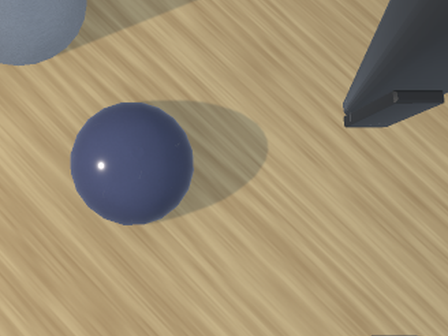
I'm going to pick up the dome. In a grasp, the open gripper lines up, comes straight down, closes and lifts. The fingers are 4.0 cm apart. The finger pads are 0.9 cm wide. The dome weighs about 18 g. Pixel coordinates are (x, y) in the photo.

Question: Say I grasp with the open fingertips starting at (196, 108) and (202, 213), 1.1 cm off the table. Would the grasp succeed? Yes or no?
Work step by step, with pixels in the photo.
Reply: Way in: clear.
The fingers overlap it by 0.2 cm from their tips.
They only catch its edge, so the first finger pushes it aside.
Answer: No
